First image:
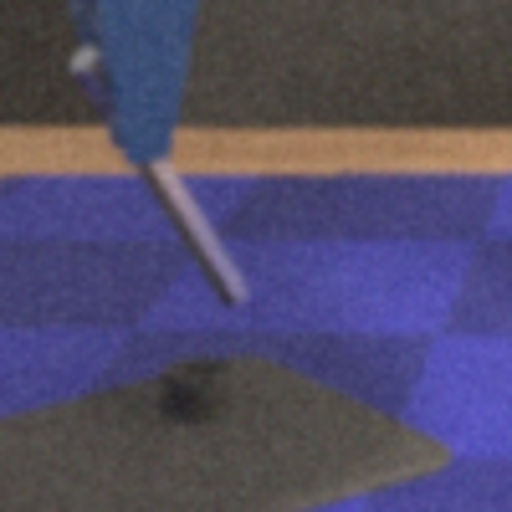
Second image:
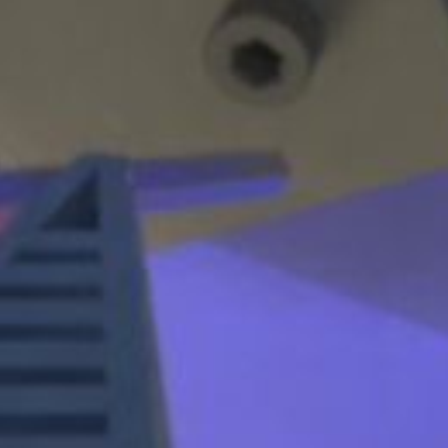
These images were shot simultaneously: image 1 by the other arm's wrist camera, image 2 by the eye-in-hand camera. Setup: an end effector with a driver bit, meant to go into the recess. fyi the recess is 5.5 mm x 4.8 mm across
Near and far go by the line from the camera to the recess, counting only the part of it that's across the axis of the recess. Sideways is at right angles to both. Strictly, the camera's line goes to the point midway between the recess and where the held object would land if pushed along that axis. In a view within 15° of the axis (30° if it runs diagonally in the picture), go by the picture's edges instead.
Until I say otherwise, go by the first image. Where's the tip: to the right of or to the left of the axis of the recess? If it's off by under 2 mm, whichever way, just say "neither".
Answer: right
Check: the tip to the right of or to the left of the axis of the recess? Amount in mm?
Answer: 6.5 mm right
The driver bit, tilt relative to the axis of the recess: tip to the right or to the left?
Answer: right
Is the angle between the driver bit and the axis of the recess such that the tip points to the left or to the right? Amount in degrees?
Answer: 23° right
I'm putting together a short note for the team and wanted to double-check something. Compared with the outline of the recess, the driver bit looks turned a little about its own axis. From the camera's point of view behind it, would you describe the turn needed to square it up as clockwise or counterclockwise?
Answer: Counterclockwise
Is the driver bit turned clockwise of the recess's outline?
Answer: Yes.
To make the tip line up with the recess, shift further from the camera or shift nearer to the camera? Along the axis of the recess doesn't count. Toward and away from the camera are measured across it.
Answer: nearer
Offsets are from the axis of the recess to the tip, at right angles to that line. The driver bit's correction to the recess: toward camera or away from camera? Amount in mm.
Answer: Toward camera, 4.2 mm.
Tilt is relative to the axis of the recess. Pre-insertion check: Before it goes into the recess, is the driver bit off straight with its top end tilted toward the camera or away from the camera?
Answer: Its top end is tilted 23° toward the camera.
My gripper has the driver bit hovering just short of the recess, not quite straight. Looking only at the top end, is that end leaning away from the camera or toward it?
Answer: Toward the camera.
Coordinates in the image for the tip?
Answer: (235, 296)
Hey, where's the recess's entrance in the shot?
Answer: (197, 368)
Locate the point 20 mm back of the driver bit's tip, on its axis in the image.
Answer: (178, 206)
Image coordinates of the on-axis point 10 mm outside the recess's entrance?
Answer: (193, 306)
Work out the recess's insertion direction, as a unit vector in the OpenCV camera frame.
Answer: [0.08, 0.91, 0.40]
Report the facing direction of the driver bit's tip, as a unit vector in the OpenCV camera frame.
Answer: [0.46, 0.61, 0.64]
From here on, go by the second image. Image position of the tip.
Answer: (270, 171)
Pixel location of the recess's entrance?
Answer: (257, 63)
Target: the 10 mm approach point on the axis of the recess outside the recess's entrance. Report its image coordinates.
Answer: (232, 109)
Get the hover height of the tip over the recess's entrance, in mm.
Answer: 9.7
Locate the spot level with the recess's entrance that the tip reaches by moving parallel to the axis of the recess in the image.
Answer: (292, 124)
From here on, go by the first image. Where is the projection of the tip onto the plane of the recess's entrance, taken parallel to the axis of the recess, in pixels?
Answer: (239, 356)
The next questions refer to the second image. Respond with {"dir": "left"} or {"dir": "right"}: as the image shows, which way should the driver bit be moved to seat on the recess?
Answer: {"dir": "left"}
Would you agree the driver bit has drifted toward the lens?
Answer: No
